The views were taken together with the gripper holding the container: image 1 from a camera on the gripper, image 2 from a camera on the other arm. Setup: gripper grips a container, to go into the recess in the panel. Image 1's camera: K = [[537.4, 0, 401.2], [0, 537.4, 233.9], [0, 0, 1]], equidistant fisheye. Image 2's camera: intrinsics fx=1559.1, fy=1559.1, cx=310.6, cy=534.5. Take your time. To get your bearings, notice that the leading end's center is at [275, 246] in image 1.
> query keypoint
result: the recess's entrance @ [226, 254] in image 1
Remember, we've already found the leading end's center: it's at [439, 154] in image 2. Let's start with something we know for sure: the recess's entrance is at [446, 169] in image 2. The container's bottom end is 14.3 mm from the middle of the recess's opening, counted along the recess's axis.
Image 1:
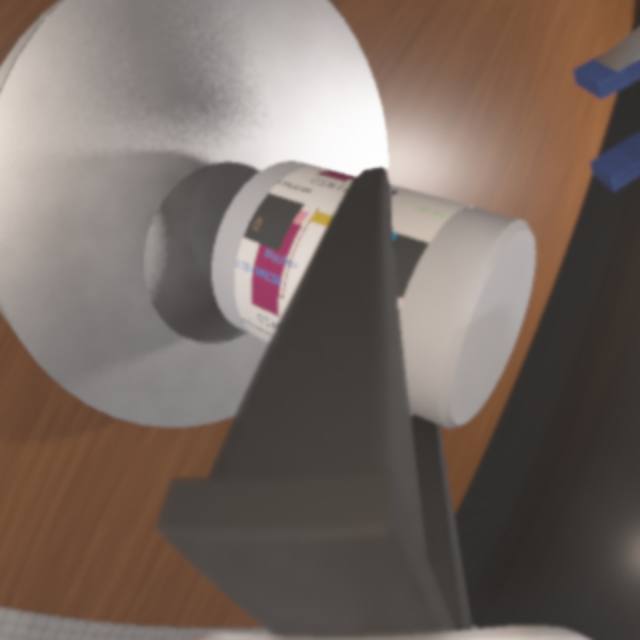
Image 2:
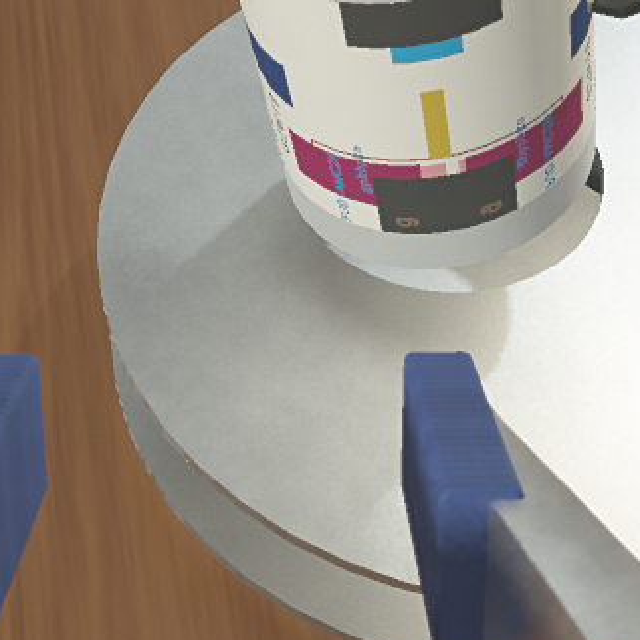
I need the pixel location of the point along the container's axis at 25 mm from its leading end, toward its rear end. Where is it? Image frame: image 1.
[335, 269]
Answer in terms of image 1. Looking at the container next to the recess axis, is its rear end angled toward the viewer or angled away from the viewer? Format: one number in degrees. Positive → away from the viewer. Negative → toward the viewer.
9
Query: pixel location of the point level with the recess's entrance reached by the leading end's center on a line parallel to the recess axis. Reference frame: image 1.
[248, 239]
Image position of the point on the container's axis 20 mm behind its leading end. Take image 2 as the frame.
[428, 75]
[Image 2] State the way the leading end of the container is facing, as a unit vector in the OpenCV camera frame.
[0.17, 0.49, 0.86]
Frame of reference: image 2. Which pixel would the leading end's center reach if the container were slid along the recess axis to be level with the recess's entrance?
[433, 207]
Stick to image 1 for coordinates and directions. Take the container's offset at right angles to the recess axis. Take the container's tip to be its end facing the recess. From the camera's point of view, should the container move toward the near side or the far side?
Toward the near side.
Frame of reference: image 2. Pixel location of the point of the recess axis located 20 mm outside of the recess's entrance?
[456, 93]
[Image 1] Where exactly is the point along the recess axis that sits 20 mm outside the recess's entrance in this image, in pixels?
[263, 266]
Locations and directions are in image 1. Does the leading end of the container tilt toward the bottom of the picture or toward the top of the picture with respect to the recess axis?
up
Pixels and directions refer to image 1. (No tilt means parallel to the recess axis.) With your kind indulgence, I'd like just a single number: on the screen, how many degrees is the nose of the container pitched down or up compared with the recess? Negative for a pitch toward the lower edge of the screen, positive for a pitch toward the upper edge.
+4°
